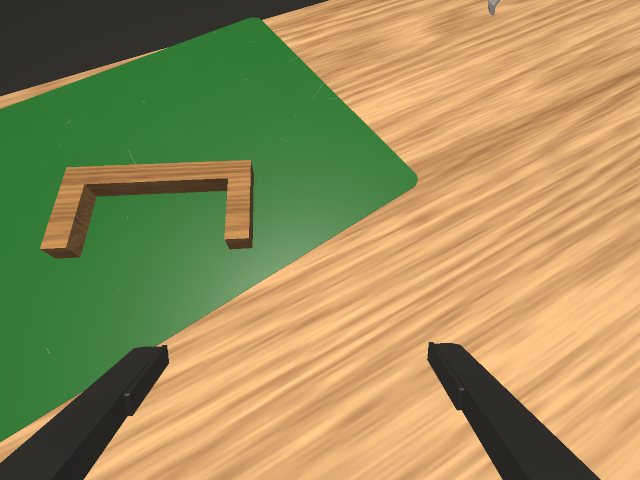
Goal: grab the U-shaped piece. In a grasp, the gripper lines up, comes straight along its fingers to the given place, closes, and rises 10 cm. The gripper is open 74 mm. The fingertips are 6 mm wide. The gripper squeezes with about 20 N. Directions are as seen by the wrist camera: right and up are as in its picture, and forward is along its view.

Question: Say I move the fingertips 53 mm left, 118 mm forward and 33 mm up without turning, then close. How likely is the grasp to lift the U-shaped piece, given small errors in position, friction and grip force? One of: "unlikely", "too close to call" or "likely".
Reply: too close to call

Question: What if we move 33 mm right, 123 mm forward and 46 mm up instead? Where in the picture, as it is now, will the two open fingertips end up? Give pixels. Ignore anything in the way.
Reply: (304, 218) and (418, 218)

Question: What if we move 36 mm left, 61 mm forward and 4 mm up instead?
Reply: (150, 301) and (309, 300)

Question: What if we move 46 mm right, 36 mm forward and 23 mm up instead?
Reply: (327, 262) and (514, 262)

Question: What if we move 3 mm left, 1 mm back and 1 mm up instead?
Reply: (156, 352) and (418, 349)

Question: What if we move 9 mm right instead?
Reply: (201, 353) and (459, 350)

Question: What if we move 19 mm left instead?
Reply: (101, 353) and (362, 350)

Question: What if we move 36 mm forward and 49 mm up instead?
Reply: (210, 195) and (398, 196)
